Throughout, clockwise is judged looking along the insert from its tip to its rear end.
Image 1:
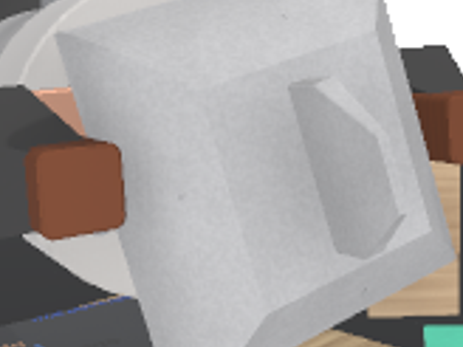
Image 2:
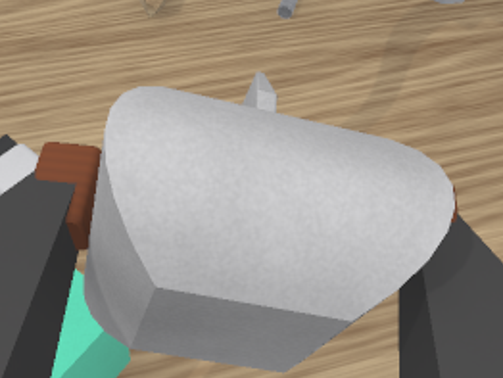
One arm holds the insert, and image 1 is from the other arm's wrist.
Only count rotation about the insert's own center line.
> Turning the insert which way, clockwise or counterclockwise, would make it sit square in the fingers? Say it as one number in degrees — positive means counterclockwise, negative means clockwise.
-12
